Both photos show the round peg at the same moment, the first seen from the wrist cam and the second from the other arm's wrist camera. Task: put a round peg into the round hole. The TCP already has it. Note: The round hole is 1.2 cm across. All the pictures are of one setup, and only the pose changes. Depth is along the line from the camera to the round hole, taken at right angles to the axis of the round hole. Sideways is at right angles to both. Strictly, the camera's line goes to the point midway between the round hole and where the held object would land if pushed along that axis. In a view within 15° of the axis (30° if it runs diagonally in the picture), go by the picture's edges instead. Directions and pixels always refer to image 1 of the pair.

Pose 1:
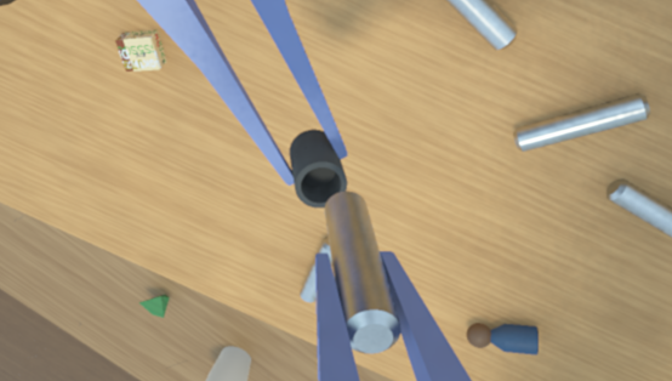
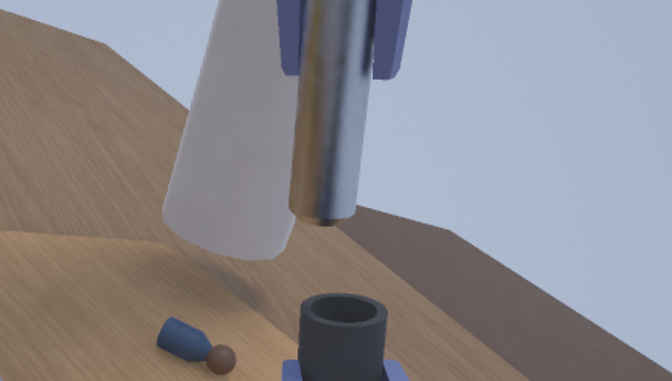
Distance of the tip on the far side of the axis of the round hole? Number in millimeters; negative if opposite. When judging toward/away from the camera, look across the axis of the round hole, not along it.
-1.2

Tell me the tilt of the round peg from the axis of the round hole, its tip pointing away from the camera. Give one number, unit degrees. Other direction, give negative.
1

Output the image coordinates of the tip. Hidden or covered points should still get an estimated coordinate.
(345, 206)

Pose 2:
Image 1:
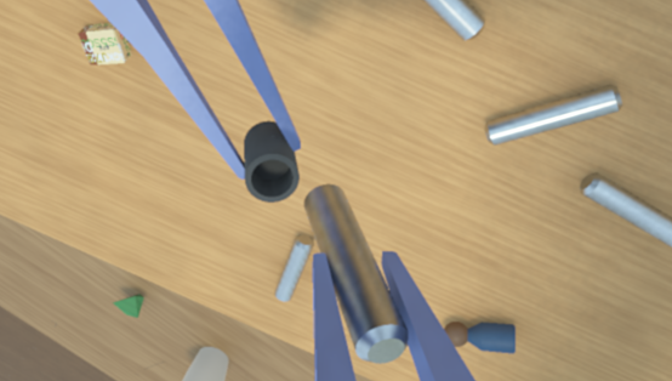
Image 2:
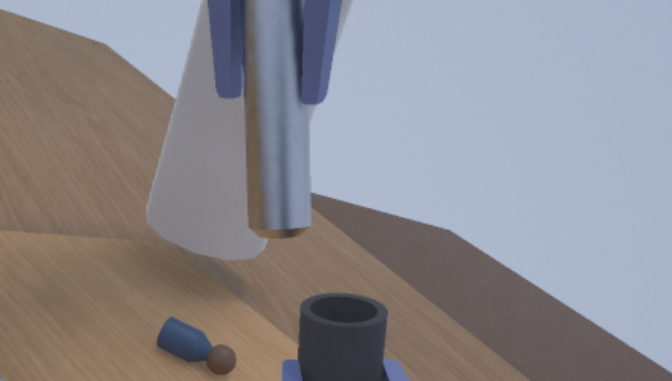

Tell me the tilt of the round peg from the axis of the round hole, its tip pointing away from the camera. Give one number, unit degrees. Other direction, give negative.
-9

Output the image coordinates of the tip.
(323, 197)

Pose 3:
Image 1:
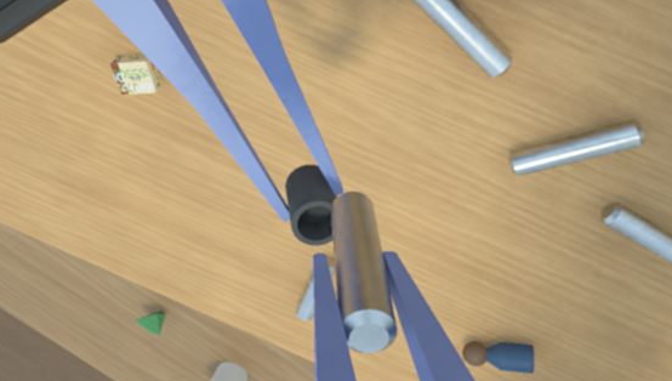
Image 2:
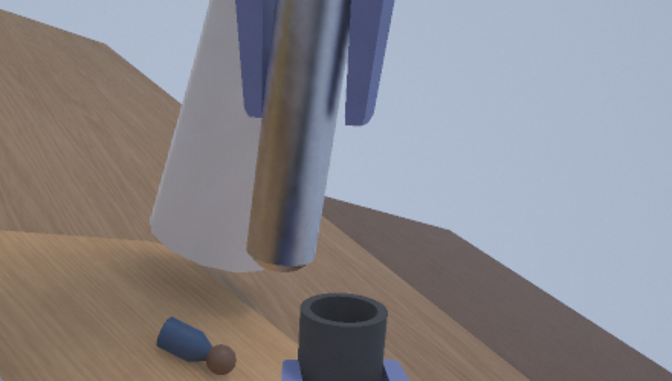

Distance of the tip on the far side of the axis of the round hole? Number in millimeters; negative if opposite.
-9.8

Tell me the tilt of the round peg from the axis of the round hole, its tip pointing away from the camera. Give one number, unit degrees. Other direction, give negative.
2

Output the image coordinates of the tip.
(351, 206)

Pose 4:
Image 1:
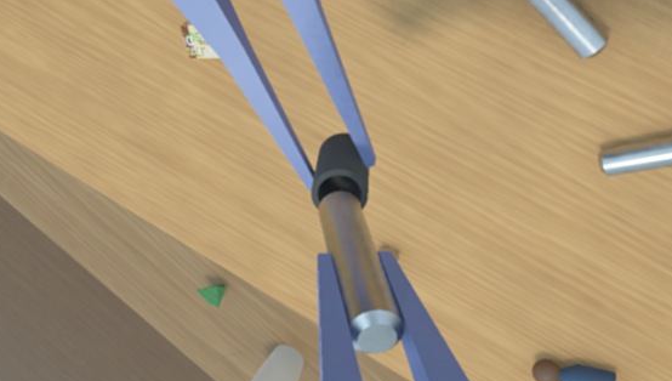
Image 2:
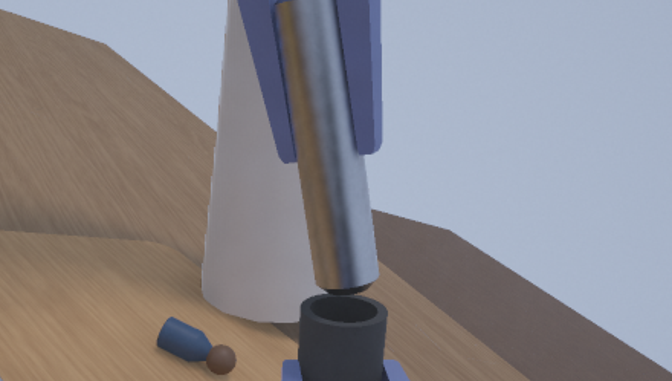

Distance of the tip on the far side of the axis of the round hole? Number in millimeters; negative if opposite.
1.8

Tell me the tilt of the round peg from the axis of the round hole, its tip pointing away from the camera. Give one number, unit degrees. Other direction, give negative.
1

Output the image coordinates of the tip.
(338, 206)

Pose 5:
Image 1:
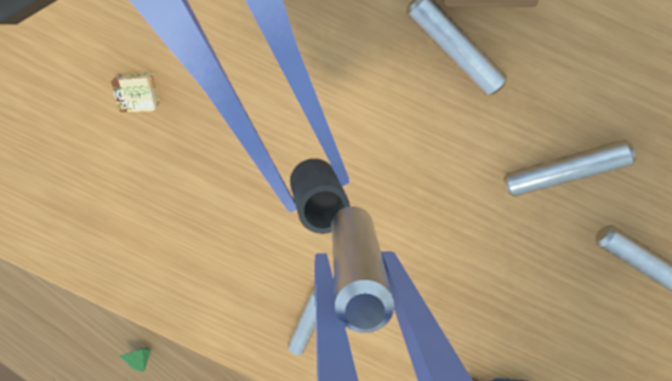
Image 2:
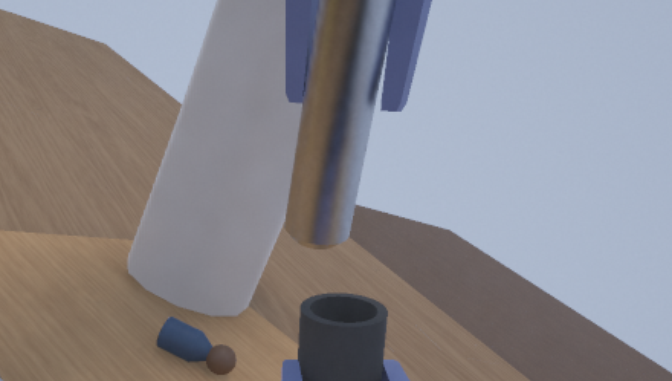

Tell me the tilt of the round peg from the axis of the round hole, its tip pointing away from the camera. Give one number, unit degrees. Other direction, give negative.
9

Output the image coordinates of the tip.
(352, 224)

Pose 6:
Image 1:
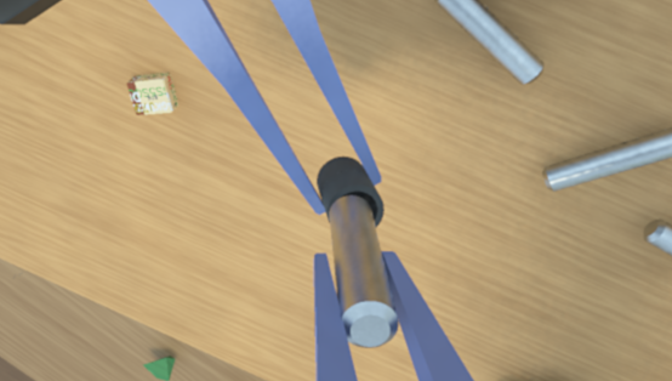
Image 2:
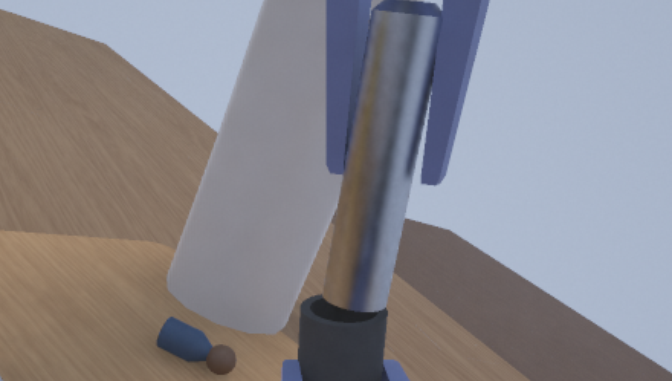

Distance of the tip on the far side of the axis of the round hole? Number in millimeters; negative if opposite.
-1.0

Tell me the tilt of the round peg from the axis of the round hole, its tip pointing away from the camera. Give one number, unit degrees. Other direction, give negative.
-1

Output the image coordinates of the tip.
(349, 211)
